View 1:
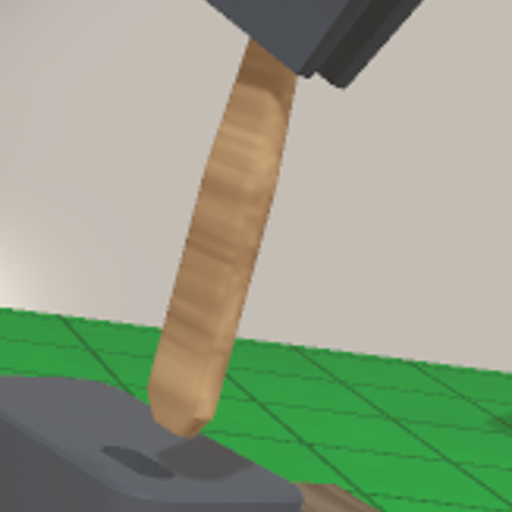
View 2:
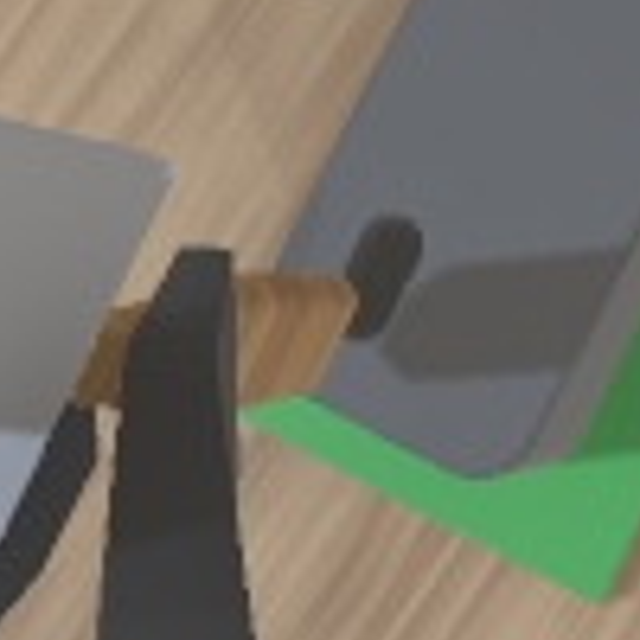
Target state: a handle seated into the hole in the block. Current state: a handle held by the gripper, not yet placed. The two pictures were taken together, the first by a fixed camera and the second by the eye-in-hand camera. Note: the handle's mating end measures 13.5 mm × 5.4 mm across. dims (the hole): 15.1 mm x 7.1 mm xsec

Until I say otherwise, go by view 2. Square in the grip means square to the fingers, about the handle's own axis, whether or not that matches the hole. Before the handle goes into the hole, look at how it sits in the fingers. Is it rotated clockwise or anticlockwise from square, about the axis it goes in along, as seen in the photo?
It's rotated clockwise from square.
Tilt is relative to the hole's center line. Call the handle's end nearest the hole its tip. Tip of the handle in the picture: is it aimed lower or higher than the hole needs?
higher
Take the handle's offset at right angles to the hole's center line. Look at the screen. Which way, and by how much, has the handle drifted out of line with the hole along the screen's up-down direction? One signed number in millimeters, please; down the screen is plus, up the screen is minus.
+6.6 mm
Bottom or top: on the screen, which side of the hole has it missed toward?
bottom
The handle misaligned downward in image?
Yes
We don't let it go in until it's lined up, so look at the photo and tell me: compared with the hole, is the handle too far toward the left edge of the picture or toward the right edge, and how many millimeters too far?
Toward the left edge, 3.9 mm
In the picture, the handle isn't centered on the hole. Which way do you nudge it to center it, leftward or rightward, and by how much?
Rightward, 3.9 mm
